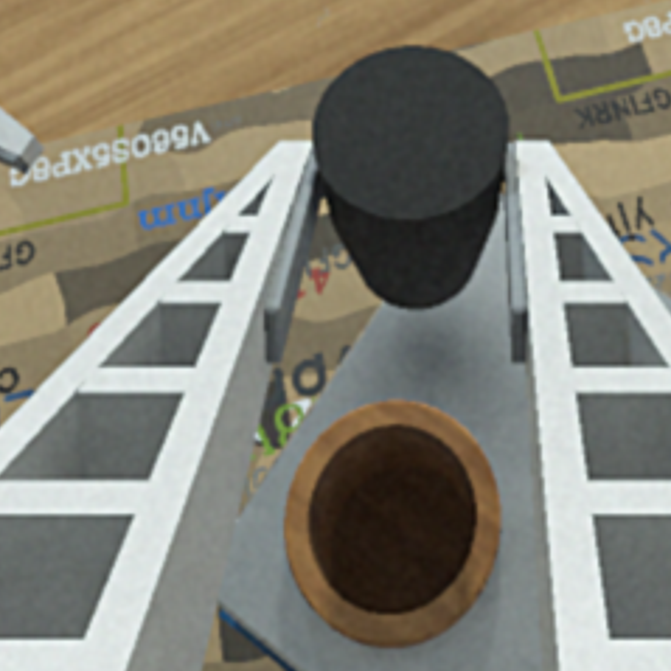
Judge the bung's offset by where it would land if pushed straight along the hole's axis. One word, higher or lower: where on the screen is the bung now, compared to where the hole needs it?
higher

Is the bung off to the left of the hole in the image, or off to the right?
It's off to the right.

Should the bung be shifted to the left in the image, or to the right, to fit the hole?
It should be shifted to the left.

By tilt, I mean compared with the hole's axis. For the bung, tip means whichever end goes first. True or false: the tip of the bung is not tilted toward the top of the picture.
True

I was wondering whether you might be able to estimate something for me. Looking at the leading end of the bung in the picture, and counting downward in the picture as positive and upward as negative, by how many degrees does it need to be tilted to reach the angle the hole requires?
-7.0°

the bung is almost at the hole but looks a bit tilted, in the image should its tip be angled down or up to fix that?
its tip should be angled up.
